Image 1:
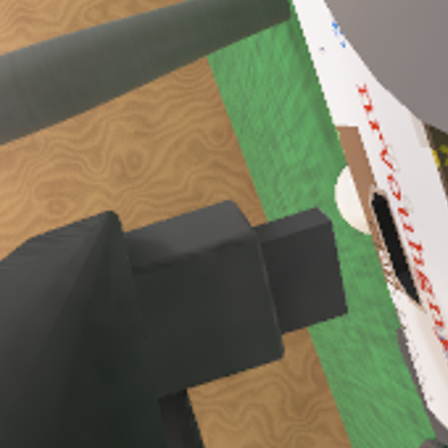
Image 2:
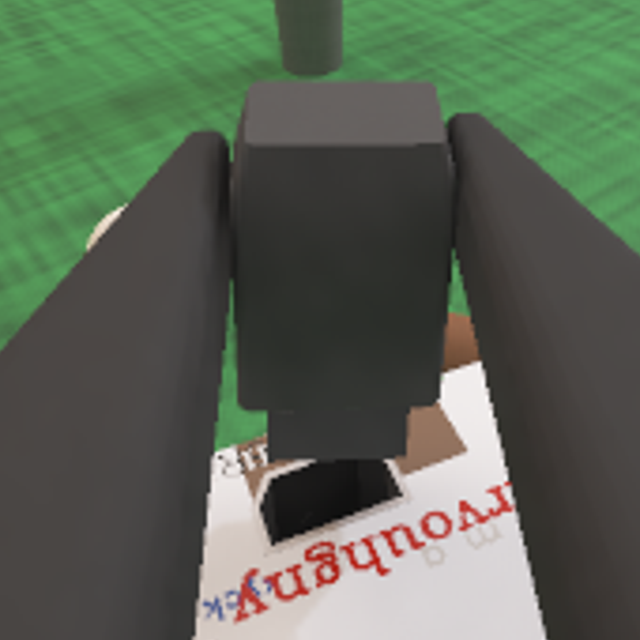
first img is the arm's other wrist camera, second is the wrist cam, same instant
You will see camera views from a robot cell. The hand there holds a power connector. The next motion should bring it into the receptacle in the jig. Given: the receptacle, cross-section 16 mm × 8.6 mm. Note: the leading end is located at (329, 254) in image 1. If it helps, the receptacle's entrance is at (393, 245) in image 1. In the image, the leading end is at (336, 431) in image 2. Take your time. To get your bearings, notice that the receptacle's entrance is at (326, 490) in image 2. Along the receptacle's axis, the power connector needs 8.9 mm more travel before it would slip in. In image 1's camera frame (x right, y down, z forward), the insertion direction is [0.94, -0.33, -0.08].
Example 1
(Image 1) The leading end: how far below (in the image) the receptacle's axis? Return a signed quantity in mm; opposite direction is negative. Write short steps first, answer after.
Leading end at (329, 254), receptacle at (393, 245)
Gap along the axis ≈ 8.9 mm
Pushed straight in, it lands at (390, 234)
Its miss has a component of 11.5 px up in the image
Scale that way ≈ 7.26 px/mm
Offset = 11.5 / 7.26 = 1.6 mm
Answer: -1.6
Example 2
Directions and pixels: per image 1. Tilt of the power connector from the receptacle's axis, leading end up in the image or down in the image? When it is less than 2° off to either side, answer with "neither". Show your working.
Leading end at (329, 254)
20 mm back along its center line: (195, 297)
If it were straight, that would be at (195, 299)
The difference has a component of 2.2 px up in the image
At about 7.13 px/mm, that's 2.2 / 7.13 = 0.3 mm
Its rear end leans asin(0.3 / 20) = 1° that way, so its leading end points down in the image
Answer: neither
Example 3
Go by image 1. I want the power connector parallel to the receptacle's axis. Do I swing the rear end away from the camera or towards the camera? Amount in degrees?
Away, 6°
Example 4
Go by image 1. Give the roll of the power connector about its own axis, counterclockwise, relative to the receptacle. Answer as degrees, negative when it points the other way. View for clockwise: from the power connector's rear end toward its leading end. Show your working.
Across its leading end, its midline runs from (320, 208) to (337, 298)
Matched to the receptacle, that would run from (314, 203) to (344, 305)
So it's rolled about 18° clockwise
Answer: -18
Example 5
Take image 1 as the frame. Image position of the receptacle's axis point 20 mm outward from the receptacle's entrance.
(258, 290)
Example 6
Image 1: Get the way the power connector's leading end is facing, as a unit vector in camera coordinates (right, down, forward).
[0.95, -0.30, 0.01]
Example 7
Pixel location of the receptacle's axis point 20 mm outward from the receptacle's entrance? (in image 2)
(315, 359)
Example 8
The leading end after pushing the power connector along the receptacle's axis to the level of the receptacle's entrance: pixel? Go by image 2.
(340, 486)
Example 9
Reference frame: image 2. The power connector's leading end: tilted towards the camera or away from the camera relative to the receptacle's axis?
Away
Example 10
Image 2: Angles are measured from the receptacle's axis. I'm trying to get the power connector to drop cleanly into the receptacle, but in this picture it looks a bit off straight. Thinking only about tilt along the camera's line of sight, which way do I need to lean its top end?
Away from the camera
